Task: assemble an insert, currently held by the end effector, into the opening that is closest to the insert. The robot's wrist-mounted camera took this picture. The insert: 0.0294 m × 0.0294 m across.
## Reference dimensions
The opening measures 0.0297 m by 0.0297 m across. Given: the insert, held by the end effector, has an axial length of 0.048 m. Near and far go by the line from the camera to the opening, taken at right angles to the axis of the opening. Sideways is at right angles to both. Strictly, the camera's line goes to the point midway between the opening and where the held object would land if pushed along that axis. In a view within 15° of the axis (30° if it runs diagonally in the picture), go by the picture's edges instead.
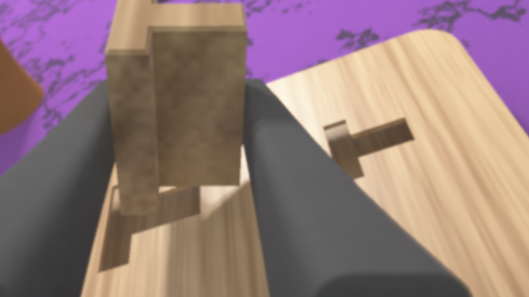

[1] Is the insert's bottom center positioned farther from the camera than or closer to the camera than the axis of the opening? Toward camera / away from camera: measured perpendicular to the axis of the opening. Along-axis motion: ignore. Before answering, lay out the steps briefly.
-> Bottom at (182, 172), opening at (152, 211)
Gap along the axis ≈ 10.3 mm
Pushed straight in, it lands at (199, 197)
Its miss has a component of 17.7 px closer to the camera
Scale that way ≈ 2.5 px/mm
Offset = 17.7 / 2.5 = 7.1 mm
=> closer
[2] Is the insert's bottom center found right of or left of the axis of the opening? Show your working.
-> Bottom at (182, 172), opening at (152, 211)
Gap along the axis ≈ 10.3 mm
Pushed straight in, it lands at (199, 197)
Its miss has a component of 46.8 px right
Scale that way ≈ 3.72 px/mm
Offset = 46.8 / 3.72 = 12.6 mm
=> right
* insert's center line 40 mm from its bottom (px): (180, 45)
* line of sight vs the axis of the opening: 49°
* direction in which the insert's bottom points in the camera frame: [0.01, 0.86, 0.50]
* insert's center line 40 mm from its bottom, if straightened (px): (107, 59)
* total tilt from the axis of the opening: 25°
